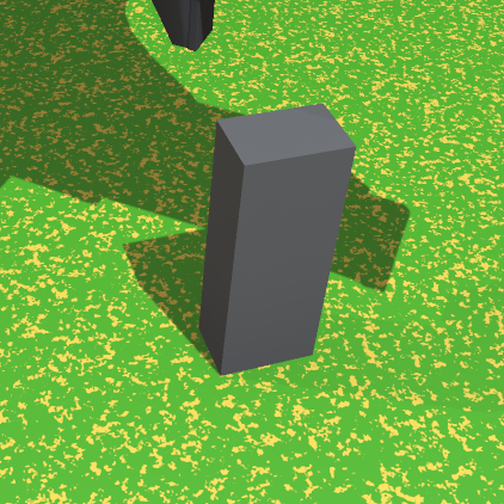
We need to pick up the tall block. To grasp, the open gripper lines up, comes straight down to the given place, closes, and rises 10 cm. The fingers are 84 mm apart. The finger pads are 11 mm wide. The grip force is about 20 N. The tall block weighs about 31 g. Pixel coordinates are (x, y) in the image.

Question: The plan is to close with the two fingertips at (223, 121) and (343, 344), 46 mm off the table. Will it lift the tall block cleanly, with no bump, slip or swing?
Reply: Yes
